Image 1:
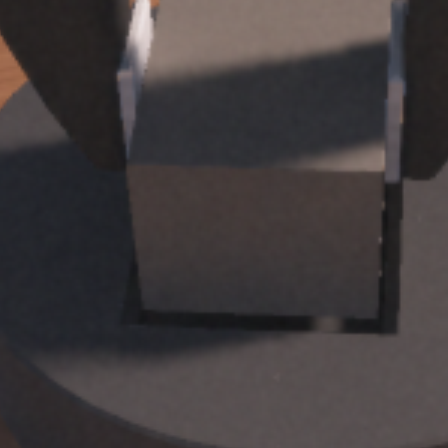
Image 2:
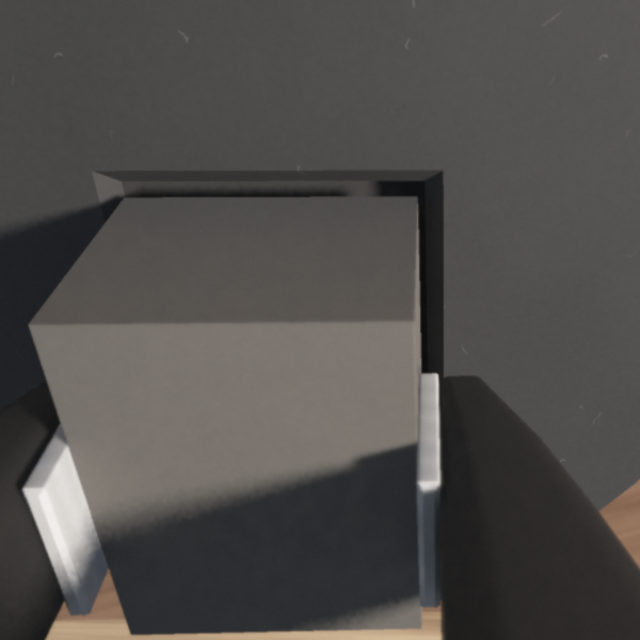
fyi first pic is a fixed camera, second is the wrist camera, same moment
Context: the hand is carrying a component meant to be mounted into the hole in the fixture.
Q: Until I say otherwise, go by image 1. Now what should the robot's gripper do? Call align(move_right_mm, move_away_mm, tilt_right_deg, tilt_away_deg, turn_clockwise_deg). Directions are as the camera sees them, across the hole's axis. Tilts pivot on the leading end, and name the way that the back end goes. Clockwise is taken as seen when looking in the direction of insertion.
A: align(0.0, 0.1, 0, 0, 0)
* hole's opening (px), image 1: (270, 214)
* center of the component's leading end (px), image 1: (270, 213)
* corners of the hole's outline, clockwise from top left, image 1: (172, 118), (391, 124), (383, 324), (136, 314)
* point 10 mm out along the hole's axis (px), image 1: (269, 159)
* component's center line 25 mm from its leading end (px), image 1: (266, 67)
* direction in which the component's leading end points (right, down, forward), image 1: [0.04, 0.65, 0.76]
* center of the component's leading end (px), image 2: (291, 348)
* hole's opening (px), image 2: (291, 347)
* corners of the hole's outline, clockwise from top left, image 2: (115, 188), (424, 187), (429, 472), (183, 476)
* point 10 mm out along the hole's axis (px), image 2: (278, 398)
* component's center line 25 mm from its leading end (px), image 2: (254, 497)
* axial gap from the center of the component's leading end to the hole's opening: 0.2 mm
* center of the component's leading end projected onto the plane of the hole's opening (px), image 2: (291, 348)
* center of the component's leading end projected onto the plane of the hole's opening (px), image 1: (270, 214)
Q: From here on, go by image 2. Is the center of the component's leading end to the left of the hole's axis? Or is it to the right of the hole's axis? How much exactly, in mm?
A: right, 0.1 mm
